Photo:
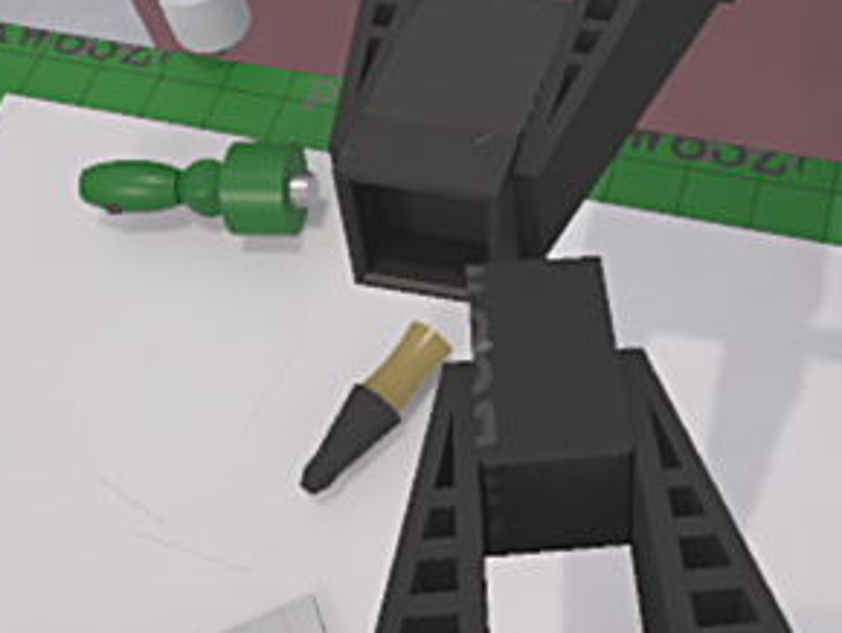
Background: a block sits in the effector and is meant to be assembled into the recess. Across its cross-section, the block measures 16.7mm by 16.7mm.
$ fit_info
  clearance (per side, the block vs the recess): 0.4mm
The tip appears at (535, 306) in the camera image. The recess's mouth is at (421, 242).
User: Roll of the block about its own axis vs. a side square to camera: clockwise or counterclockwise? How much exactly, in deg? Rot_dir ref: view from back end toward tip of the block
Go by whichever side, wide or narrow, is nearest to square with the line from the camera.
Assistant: Clockwise, 3°

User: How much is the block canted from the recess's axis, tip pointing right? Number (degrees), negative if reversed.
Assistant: -16

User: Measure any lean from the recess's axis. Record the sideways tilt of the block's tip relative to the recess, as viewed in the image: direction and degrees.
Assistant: Left, 16°

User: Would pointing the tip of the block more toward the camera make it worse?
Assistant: No
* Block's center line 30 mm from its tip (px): (556, 488)
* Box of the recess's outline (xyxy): [348, 184, 491, 298]
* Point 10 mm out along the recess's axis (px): (397, 300)
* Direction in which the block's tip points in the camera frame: [-0.10, -0.61, 0.79]
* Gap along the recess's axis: 3.6 mm
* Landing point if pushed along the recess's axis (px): (542, 285)
